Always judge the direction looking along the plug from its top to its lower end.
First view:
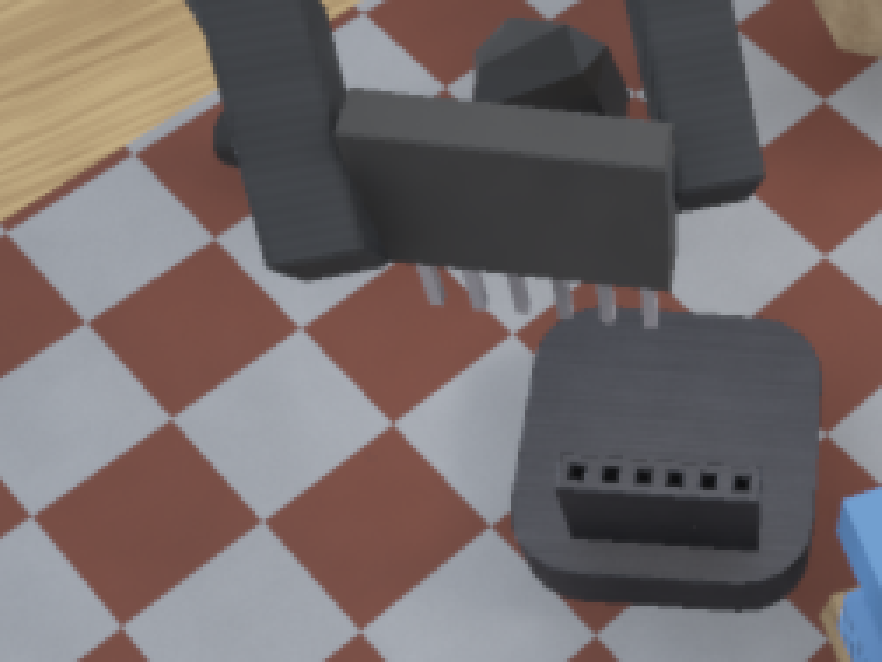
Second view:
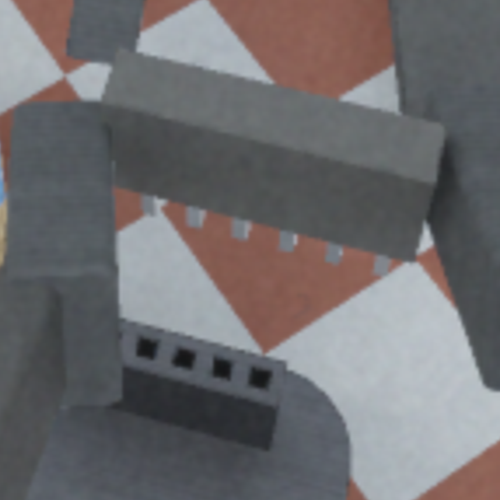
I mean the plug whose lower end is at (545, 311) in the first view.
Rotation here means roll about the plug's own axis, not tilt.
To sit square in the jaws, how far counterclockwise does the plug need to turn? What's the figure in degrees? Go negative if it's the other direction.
19
